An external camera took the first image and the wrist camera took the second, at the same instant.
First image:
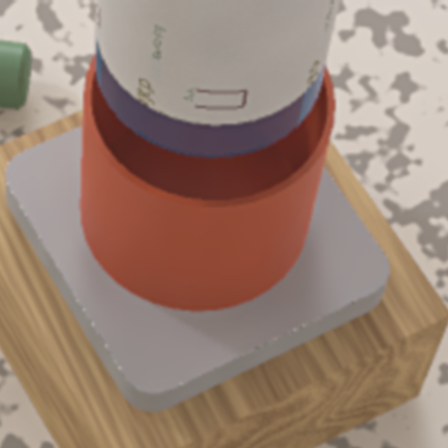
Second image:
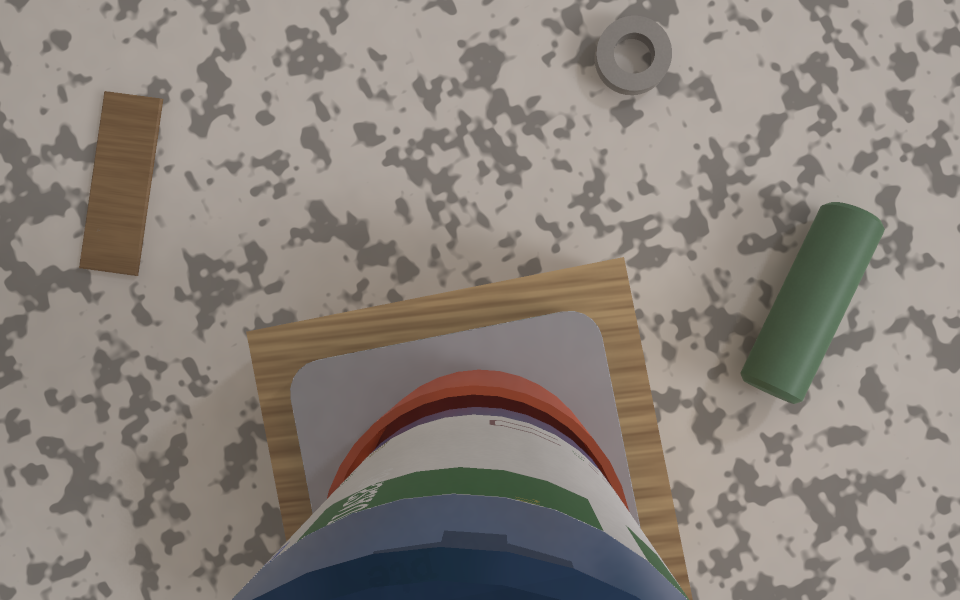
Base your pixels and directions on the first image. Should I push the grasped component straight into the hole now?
Yes. It's lined up and straight, so push it straight in.
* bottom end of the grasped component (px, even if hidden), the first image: (208, 65)
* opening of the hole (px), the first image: (209, 98)
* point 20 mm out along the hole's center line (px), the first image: (215, 52)
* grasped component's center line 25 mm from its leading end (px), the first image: (216, 3)
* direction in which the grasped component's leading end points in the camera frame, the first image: [-0.02, 0.39, 0.92]
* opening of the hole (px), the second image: (475, 541)
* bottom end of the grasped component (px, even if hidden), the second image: (478, 554)
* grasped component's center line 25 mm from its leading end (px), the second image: (475, 594)
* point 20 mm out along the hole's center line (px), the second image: (473, 568)
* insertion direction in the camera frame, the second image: [0.02, 0.02, 1.00]
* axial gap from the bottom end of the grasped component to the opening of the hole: 13.9 mm
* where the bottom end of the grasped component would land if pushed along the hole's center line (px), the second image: (480, 536)
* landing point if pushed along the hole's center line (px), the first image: (204, 97)
